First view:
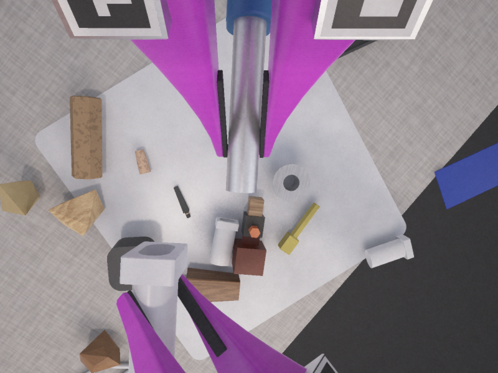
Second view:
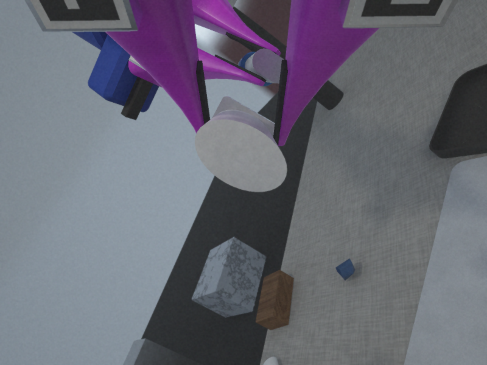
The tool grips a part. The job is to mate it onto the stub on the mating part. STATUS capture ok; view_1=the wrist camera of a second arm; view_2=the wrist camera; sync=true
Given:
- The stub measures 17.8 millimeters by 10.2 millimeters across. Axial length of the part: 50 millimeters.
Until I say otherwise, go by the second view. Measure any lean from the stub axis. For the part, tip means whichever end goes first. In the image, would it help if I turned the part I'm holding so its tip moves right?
No

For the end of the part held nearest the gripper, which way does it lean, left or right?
left

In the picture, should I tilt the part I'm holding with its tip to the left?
Yes

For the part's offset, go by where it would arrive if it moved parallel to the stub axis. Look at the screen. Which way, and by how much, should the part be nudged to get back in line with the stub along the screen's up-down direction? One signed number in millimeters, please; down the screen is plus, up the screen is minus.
-24.2 mm

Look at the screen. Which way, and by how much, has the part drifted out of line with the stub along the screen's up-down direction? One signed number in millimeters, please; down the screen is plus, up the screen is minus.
+24.2 mm

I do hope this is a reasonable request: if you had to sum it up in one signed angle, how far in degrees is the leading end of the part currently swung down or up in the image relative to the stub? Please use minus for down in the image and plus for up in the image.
-2°

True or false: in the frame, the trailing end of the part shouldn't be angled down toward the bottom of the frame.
False

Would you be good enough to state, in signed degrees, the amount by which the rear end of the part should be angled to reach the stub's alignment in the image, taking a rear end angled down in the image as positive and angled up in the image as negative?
+2°

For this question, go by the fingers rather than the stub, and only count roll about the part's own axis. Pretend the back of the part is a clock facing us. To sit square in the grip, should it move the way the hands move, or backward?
It should move backward, 30°.

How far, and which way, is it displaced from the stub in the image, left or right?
13.2 mm left

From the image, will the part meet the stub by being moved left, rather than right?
No

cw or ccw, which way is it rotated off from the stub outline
ccw

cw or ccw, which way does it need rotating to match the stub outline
cw

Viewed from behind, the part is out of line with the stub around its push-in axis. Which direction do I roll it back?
Clockwise
